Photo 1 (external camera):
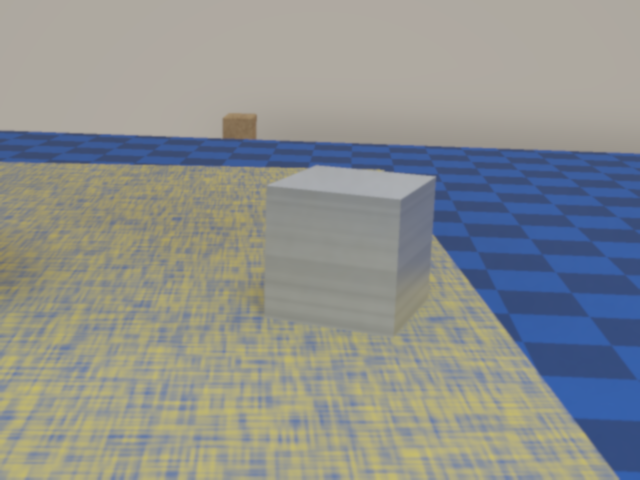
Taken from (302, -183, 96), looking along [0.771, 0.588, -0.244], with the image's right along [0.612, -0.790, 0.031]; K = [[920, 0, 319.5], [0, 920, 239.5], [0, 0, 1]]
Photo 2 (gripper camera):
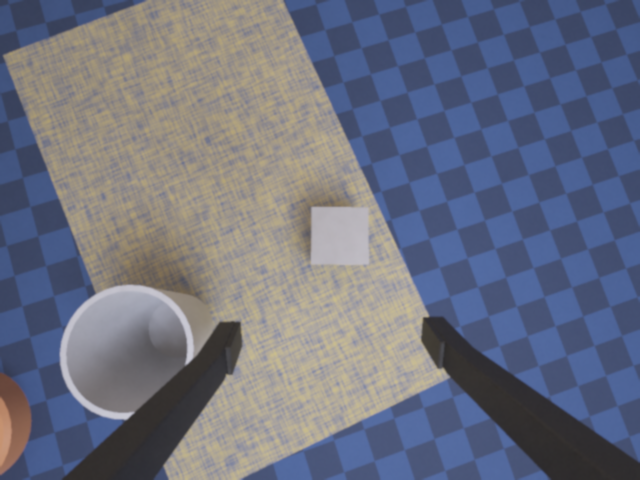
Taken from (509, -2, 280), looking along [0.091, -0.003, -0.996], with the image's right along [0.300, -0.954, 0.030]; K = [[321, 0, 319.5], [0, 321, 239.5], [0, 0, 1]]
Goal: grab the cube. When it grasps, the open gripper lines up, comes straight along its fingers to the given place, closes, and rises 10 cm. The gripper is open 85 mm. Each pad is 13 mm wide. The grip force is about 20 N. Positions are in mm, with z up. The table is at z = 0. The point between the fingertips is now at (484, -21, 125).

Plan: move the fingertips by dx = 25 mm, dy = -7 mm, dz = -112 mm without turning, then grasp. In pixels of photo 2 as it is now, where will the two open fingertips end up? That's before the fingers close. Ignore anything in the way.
(288, 278) and (391, 276)

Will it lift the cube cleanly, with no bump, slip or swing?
No.

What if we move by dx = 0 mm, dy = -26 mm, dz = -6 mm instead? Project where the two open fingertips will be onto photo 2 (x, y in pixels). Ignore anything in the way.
(296, 346) and (467, 342)

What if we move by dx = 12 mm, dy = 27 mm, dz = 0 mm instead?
(195, 291) and (374, 288)

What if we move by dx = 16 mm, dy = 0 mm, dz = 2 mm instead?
(252, 300) and (431, 296)

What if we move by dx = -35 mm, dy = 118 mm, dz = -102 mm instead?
(109, 305) and (220, 302)

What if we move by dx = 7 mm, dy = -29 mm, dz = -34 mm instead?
(306, 325) and (451, 321)

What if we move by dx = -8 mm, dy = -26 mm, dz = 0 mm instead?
(290, 366) and (469, 361)

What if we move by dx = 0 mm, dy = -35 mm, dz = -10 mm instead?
(313, 350) and (480, 345)

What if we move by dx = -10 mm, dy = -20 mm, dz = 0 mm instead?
(276, 367) and (455, 362)
